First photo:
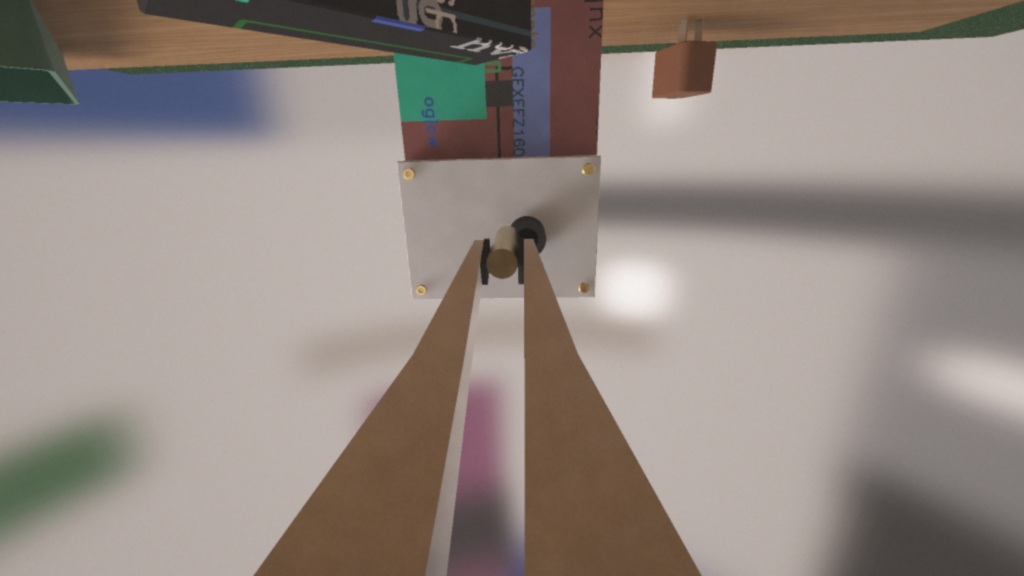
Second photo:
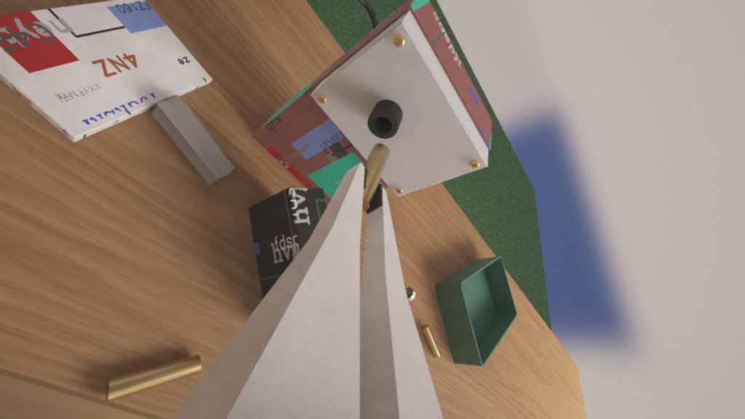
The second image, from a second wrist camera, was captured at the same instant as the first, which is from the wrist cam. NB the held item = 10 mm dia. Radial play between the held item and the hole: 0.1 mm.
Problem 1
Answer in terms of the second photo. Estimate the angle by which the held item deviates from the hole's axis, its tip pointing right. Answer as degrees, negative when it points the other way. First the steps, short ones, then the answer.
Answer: Tip at (381, 151)
30 mm back along its center line: (364, 190)
If it were straight, that would be at (364, 190)
The difference has a component of 0.0 px left
At about 2.14 px/mm, that's 0.0 / 2.14 = 0.0 mm
Its tail end leans asin(0.0 / 30) = 0° that way
Answer: 0

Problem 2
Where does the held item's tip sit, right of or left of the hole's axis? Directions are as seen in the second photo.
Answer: right

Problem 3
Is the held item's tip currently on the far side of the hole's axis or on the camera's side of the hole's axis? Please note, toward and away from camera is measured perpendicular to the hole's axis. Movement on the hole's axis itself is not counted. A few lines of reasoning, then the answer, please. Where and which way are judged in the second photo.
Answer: The second photo: tip at (381, 151), hole at (382, 125)
The first photo: tip at (507, 237), hole at (526, 239)
Let g be the gap along the axis, d the offset away from the second photo's camera, and s the offset to the right in the second photo
s ≈ 4.8 mm
In the second photo it looks 12.3 mm out along the axis: 0.59 g + 0.81 d - 0.02 s = 12.3
In the first photo it looks -0.9 mm out along the axis: 0.22 g - 0.82 d + 0.53 s = -0.9
Solving: g = 11.1 mm, d = 7.2 mm
Answer: far side
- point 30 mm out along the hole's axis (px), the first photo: (527, 257)
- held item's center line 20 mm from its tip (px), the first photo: (504, 249)
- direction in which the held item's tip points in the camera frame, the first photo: [0.04, -0.32, 0.95]
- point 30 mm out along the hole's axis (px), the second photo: (366, 160)
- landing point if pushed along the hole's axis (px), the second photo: (386, 139)
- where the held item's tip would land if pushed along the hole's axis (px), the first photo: (508, 232)

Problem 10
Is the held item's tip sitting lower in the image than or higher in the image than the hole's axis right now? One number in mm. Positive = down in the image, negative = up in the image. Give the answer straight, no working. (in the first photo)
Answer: -3.2
